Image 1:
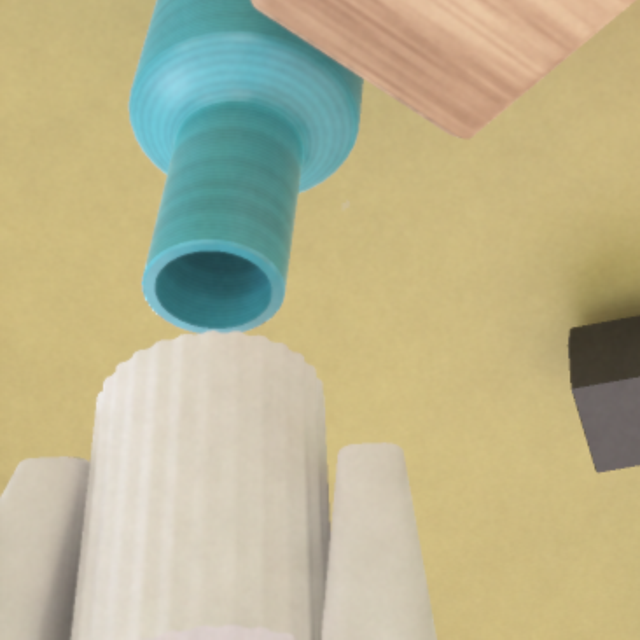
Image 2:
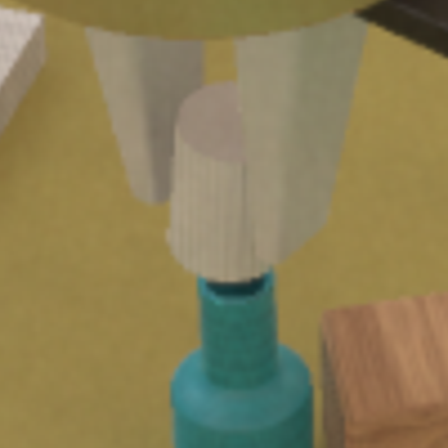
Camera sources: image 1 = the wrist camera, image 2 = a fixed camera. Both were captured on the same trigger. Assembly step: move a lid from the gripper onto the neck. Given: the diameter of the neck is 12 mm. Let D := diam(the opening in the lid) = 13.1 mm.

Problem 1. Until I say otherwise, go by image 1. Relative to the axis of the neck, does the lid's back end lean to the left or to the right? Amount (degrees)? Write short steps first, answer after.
Leading end at (212, 405)
10 mm back along its center line: (209, 510)
If it were straight, that would be at (194, 512)
The difference has a component of 14.7 px to the right
At about 13.52 px/mm, that's 14.7 / 13.52 = 1.1 mm
Its back end leans asin(1.1 / 10) = 6° that way, so its leading end points to the left
So: right, 6°
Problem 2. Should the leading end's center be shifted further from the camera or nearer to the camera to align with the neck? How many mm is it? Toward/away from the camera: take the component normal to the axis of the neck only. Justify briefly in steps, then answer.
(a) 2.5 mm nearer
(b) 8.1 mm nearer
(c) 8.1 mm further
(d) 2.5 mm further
Image 1: leading end at (212, 405), neck at (213, 290)
Image 2: leading end at (227, 240), neck at (236, 277)
Let g be the gap along the axis, d the offset away from image 1's camera, and s the offset to the right in image 1
s ≈ 1.5 mm
In image 1 it looks 9.1 mm out along the axis: 0.75 g + 0.67 d - 0.01 s = 9.1
In image 2 it looks 5.7 mm out along the axis: 0.75 g - 0.39 d - 0.53 s = 5.7
Solving: g = 9.9 mm, d = 2.5 mm
So: a
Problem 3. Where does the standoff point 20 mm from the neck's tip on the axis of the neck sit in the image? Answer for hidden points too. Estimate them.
(176, 491)
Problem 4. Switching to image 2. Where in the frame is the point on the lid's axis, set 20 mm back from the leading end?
(234, 145)
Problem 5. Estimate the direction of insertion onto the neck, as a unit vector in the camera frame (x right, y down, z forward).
[-0.04, 0.82, 0.58]
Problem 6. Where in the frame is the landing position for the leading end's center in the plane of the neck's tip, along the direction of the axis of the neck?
(230, 289)
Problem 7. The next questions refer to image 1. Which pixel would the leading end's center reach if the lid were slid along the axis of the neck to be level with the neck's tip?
(228, 311)
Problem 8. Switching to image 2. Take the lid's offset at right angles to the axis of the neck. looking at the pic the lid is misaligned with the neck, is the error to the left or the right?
to the left
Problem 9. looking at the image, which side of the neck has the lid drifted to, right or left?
left
